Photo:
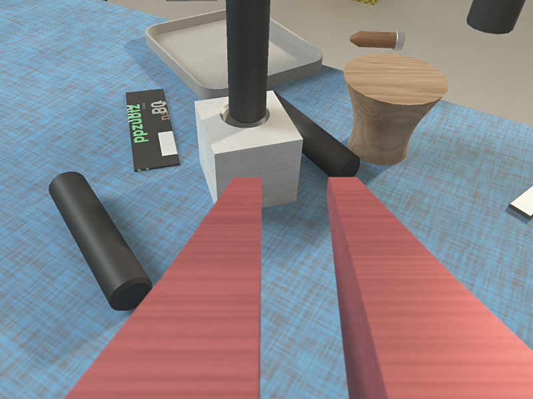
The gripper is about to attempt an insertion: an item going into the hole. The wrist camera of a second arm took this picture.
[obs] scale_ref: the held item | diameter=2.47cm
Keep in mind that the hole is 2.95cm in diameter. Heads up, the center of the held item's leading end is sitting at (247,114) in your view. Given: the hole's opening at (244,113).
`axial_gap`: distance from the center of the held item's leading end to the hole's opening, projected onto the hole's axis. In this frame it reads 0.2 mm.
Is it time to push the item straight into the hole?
Yes. It's lined up and straight, so slide it straight in.
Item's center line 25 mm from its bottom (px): (247,80)
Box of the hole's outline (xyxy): [223, 101, 266, 126]
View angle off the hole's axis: 57 degrees
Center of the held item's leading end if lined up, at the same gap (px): (244,113)
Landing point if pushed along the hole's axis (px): (247,114)
